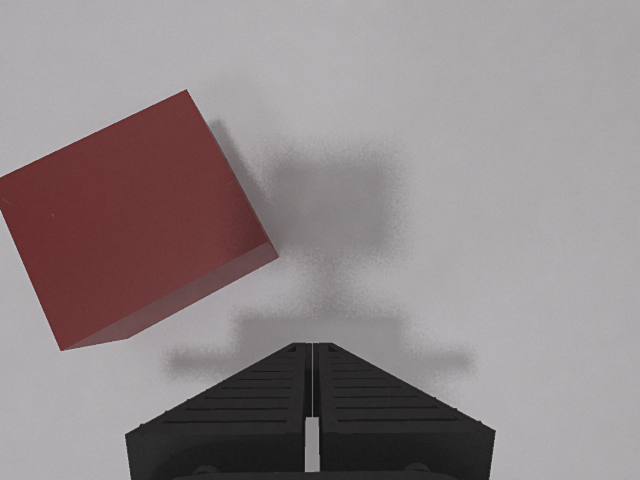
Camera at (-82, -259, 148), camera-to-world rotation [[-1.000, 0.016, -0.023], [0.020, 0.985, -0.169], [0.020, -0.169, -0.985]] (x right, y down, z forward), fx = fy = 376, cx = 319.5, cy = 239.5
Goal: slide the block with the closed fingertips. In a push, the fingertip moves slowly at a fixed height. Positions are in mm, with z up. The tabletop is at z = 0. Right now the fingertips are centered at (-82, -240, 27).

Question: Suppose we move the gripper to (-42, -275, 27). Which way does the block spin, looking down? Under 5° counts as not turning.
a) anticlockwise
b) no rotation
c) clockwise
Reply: b

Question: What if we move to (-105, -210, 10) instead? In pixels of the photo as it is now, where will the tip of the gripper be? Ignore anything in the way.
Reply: (381, 446)
